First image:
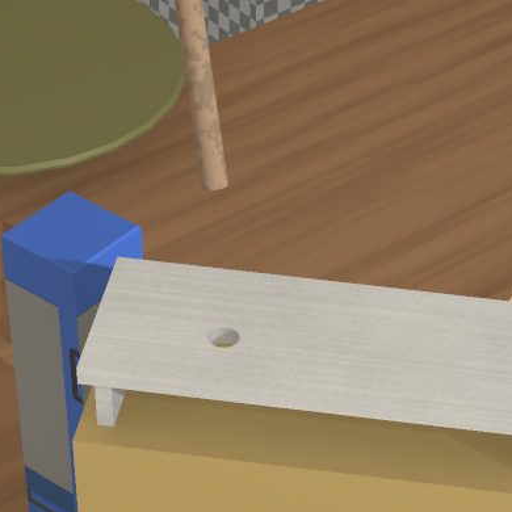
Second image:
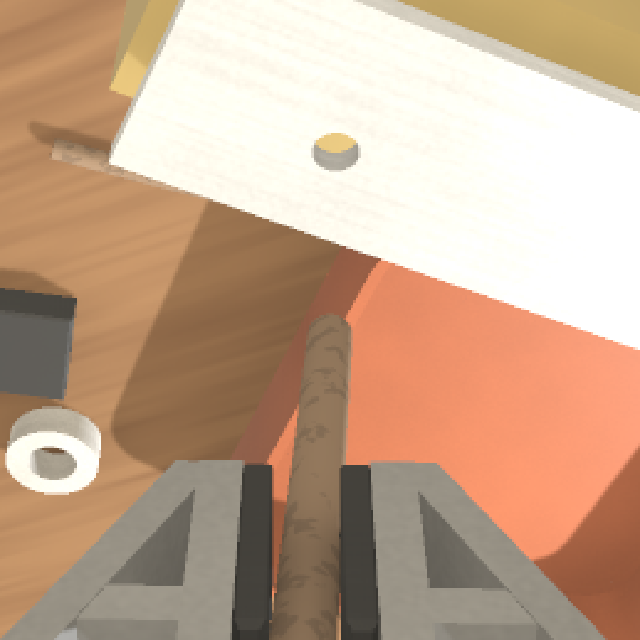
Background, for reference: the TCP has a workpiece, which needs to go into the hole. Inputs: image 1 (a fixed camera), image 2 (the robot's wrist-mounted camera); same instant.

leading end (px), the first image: [215, 186]
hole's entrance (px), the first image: [223, 337]
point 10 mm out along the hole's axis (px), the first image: [223, 292]
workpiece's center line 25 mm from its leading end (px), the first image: [193, 36]
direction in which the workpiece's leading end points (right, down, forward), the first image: [0.11, 0.92, 0.38]
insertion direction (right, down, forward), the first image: [-0.05, 0.75, 0.66]
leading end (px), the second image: [330, 334]
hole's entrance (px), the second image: [335, 152]
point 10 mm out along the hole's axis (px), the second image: [337, 206]
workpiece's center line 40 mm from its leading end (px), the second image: [310, 556]
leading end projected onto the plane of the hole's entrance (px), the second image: [327, 142]
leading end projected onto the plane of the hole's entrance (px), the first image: [216, 333]
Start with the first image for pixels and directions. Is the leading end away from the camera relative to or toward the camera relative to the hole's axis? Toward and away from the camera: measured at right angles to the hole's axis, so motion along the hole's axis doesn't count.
away
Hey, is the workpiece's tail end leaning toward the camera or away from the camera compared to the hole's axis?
away
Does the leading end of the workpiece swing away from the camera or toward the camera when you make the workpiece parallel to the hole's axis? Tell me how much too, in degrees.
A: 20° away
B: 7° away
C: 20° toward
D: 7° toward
A
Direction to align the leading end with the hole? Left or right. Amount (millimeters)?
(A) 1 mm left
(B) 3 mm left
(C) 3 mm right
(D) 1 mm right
D
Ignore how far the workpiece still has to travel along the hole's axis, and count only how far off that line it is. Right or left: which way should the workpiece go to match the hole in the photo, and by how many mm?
Right, 1 mm
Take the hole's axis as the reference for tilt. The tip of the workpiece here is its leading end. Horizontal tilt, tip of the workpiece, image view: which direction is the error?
Right
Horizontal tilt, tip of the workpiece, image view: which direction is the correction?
Left
